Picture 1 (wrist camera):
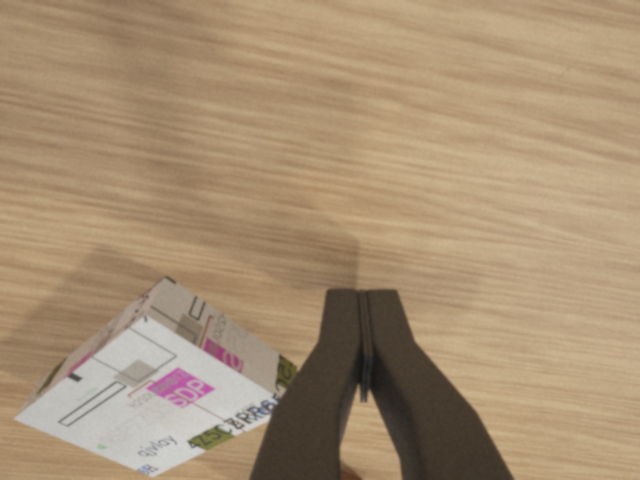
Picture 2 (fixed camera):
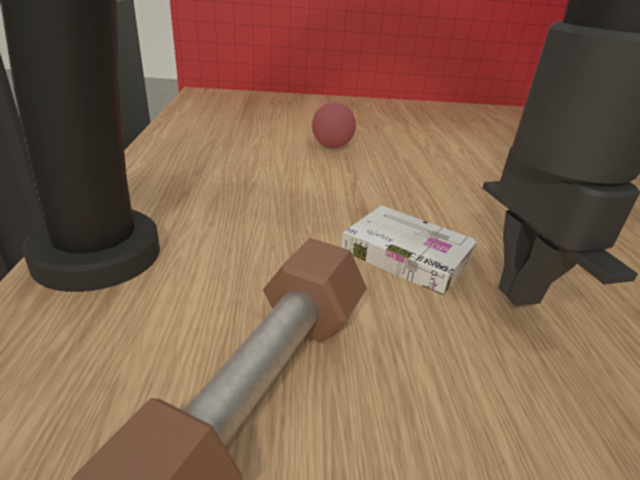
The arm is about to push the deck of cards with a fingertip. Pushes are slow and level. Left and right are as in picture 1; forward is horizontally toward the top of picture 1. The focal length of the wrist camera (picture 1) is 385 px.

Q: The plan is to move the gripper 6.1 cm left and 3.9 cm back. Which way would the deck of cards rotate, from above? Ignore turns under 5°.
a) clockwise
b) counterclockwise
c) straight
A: c
